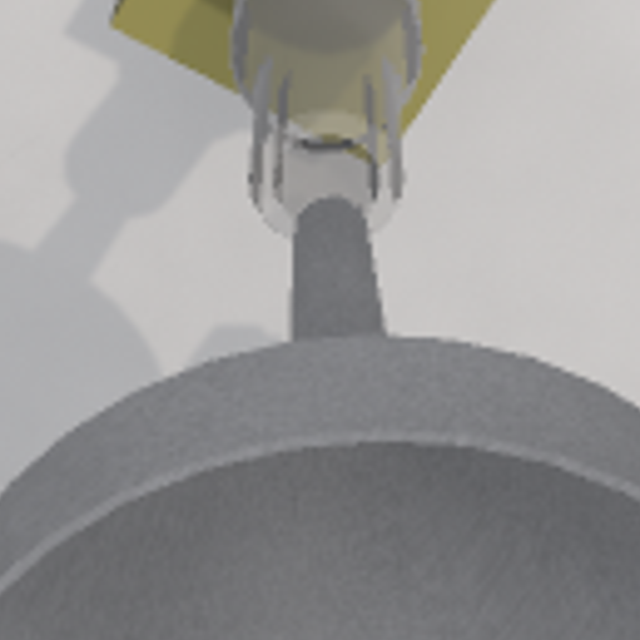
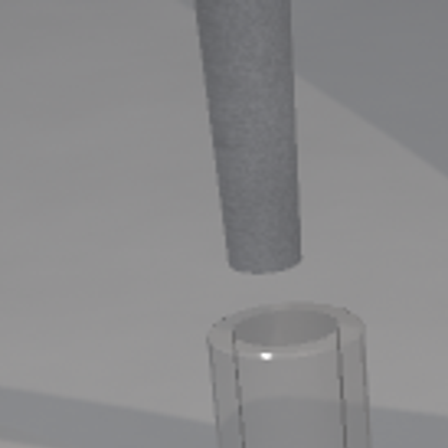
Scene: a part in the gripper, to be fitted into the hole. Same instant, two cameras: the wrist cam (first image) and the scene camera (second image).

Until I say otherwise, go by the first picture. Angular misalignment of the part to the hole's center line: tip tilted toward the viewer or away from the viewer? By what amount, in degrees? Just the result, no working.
0.4 degrees away

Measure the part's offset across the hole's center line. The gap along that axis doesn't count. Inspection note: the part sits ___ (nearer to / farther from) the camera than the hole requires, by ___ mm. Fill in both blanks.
Farther from, 2 mm

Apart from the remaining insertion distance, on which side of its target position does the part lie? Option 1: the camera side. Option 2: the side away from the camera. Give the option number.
2

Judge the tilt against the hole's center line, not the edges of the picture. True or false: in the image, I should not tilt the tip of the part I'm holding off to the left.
True

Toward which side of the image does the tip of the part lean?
Left
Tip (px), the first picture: (331, 229)
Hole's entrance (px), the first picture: (326, 181)
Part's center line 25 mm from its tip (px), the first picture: (339, 366)
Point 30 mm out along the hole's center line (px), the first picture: (326, 338)
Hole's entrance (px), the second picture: (285, 327)
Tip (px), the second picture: (265, 260)
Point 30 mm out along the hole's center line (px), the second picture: (262, 47)
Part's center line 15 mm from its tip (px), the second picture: (253, 122)
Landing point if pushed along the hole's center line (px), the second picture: (270, 328)
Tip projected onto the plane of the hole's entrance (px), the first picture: (330, 194)
